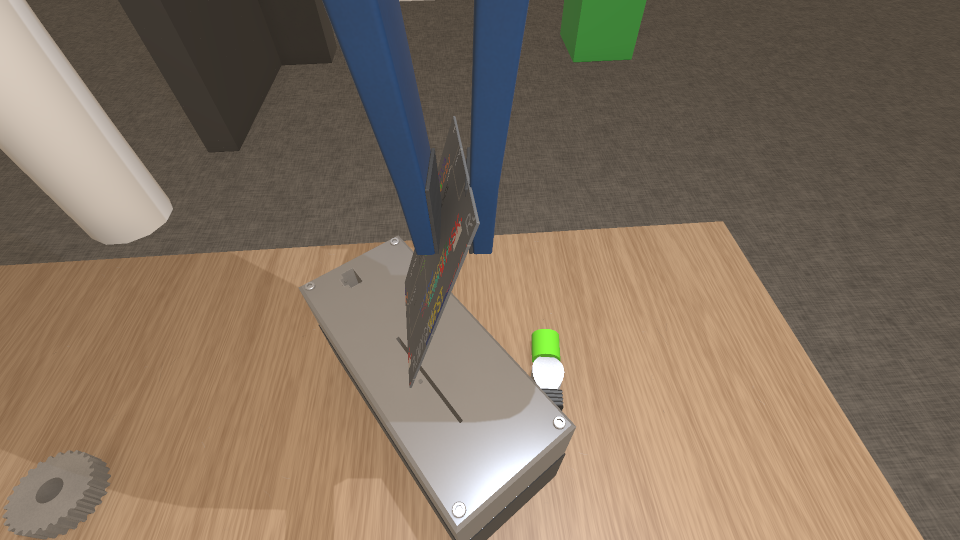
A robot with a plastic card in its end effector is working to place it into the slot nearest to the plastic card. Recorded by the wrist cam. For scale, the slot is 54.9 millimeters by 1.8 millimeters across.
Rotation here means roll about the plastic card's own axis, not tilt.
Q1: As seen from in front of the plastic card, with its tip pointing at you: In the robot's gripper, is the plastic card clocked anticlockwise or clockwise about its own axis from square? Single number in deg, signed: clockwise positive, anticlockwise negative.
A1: 10
